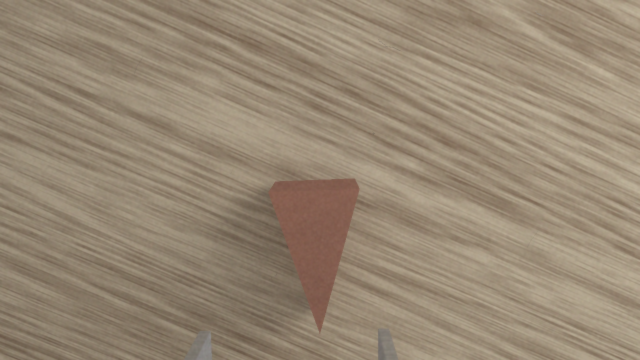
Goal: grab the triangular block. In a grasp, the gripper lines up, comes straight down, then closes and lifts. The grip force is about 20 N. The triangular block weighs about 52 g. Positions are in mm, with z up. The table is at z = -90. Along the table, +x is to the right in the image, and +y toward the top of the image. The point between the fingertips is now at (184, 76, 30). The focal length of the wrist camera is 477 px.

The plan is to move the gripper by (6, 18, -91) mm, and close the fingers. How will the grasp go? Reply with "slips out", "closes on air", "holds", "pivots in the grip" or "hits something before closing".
holds

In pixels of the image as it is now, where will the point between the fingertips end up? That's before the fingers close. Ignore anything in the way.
(316, 233)

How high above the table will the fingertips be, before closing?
30 mm

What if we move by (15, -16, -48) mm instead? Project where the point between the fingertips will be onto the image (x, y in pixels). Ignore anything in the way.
(336, 334)
